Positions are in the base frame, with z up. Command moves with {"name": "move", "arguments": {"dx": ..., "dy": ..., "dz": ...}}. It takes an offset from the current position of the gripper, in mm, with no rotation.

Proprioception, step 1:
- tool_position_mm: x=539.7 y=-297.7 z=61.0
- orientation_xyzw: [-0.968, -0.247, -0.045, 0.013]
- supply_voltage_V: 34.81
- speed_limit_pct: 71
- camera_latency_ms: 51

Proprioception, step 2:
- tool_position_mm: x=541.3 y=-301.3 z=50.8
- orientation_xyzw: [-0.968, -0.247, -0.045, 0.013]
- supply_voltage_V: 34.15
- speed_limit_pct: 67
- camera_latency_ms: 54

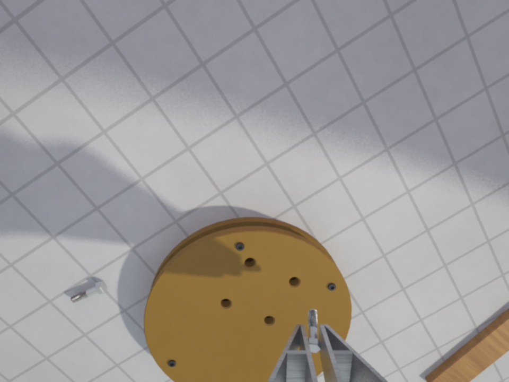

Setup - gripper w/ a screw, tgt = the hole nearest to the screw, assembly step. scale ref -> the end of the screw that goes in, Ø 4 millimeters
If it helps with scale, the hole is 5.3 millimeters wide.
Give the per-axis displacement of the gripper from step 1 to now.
x=1.6 y=-3.6 z=-10.2

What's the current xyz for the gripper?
x=541.3 y=-301.3 z=50.8

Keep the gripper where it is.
{"name": "move", "arguments": {"dx": 0.0, "dy": 0.0, "dz": 0.0}}

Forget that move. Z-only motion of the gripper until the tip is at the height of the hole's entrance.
{"name": "move", "arguments": {"dx": 0.0, "dy": 0.0, "dz": -23.1}}
